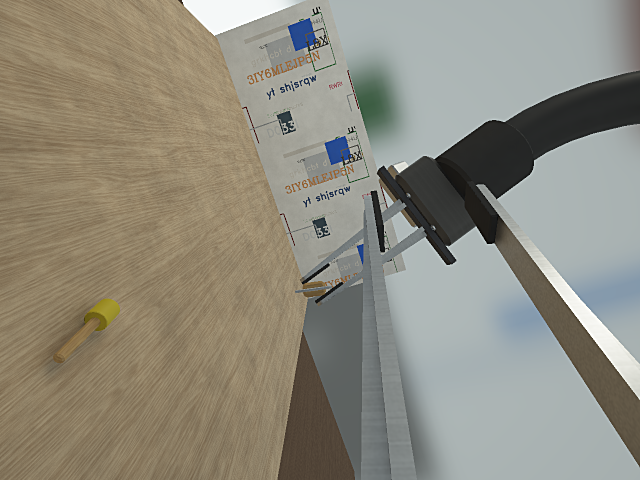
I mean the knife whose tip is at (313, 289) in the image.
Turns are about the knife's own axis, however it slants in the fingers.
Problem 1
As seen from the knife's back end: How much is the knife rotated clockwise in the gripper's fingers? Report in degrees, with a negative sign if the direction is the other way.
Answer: -28
